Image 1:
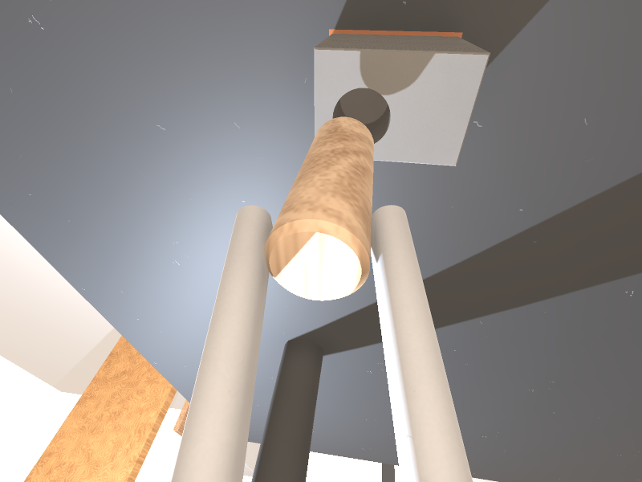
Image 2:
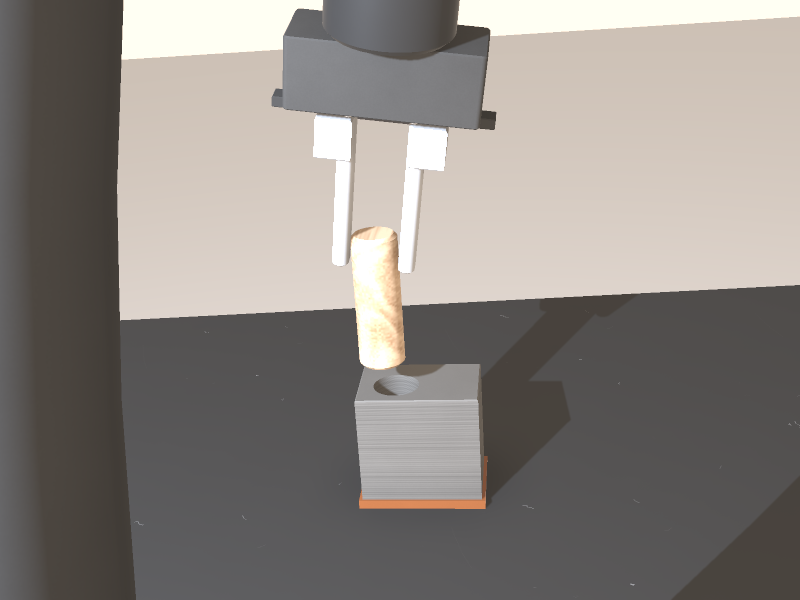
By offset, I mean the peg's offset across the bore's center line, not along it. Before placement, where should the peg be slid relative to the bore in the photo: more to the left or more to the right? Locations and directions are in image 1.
It should be slid more to the right.
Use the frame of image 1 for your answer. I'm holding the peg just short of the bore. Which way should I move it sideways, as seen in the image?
Right.
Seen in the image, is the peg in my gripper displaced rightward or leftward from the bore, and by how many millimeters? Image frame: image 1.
Leftward, 5.4 mm
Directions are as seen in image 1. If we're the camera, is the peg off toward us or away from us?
away from us
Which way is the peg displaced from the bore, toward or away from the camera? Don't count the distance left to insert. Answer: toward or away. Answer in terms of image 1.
away
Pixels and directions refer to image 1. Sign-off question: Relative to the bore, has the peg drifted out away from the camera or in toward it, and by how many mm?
Out away from the camera, 7.3 mm
